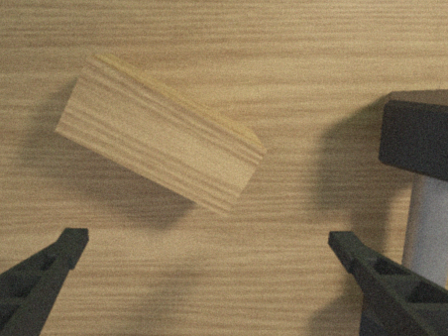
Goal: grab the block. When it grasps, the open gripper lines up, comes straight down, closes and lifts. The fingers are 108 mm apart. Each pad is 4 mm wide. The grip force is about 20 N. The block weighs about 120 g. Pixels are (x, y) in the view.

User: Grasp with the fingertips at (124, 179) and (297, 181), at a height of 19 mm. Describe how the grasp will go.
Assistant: It slips out as the fingers close.
